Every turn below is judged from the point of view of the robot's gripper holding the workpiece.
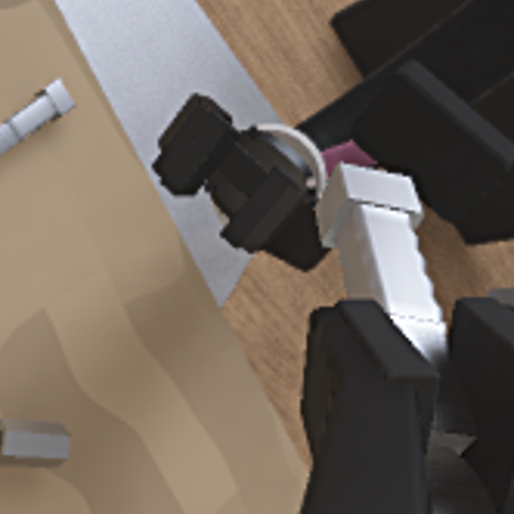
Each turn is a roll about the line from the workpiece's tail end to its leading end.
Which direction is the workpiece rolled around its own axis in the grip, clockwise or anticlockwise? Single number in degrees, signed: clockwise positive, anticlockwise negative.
13
